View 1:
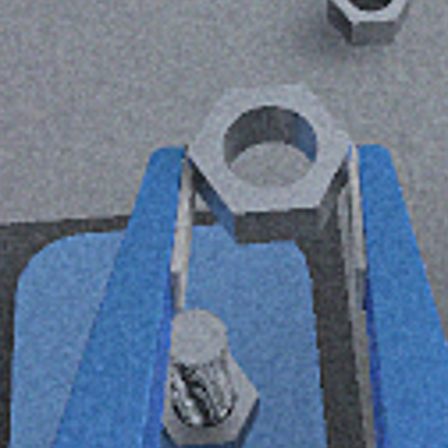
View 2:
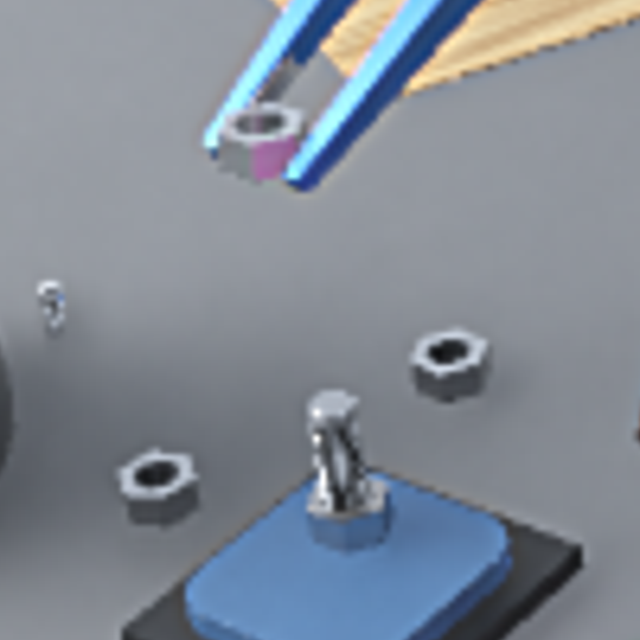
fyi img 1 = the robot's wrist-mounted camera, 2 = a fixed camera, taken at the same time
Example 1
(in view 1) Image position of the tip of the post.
x=195, y=336
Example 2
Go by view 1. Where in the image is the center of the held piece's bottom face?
x=272, y=181
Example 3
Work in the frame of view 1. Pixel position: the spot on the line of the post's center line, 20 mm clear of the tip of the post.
x=186, y=274
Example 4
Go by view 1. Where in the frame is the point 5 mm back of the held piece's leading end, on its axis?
x=270, y=161
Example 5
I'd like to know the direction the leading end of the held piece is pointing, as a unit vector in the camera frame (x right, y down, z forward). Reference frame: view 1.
[-0.01, 0.49, 0.87]
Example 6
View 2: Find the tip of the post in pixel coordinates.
x=330, y=402
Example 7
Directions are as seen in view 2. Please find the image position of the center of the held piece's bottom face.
x=264, y=161
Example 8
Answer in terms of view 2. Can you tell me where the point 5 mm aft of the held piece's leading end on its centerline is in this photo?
x=262, y=138
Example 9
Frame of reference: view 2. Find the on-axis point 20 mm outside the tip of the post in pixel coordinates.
x=315, y=321
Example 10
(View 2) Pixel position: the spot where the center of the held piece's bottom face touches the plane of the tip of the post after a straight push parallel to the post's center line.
x=304, y=374
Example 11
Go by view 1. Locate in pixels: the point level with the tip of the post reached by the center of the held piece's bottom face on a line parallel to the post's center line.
x=276, y=362
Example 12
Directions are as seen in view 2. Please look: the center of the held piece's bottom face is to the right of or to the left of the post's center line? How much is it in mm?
left, 4.4 mm
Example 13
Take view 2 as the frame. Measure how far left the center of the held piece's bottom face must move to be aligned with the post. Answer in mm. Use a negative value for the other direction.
-4.4
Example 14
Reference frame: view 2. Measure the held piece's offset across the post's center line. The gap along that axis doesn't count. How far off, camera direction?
12.4 mm too far from the camera.
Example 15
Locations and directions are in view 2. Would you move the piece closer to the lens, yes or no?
Yes
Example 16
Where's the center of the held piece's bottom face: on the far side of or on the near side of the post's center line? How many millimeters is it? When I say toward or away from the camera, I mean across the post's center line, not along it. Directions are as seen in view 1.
near side, 5.6 mm
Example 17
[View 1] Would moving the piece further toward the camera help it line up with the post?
No
